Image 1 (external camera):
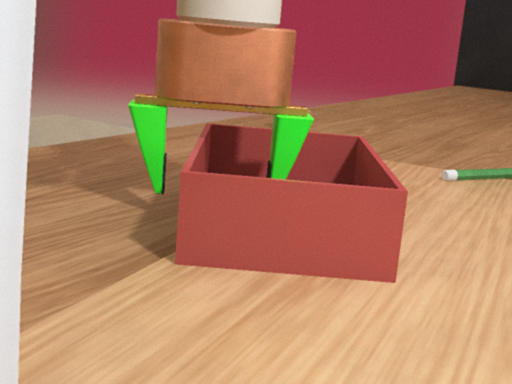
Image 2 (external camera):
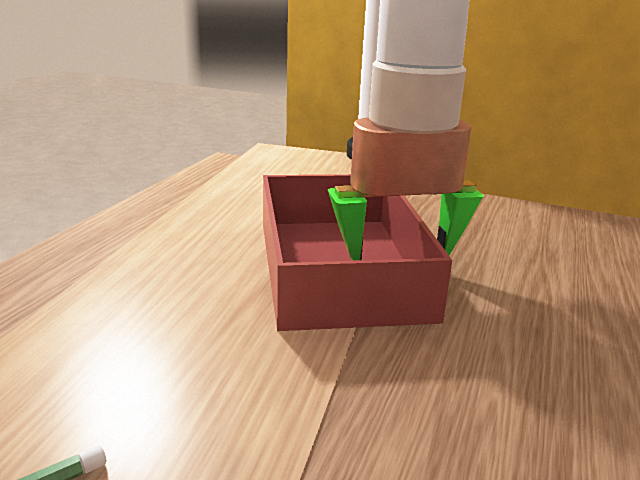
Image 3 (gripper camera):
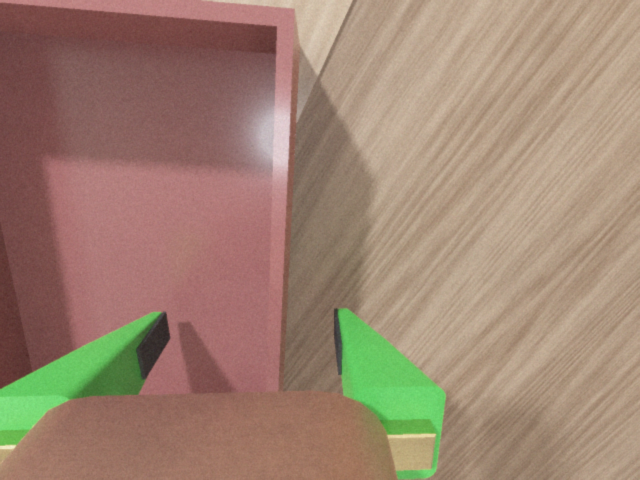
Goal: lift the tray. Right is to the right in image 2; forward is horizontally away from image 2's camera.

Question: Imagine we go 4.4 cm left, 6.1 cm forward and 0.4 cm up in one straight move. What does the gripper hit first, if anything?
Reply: The tray
